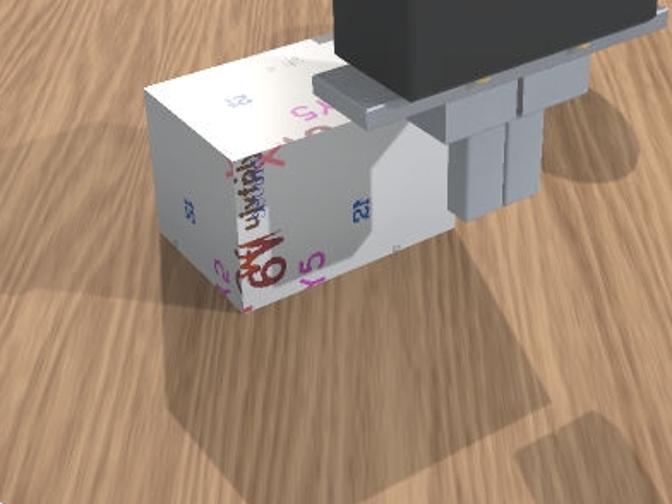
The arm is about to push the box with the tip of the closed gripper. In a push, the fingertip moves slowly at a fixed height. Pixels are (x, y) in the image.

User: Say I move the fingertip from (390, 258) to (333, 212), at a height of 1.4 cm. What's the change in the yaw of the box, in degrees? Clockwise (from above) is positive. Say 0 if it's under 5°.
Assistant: 0
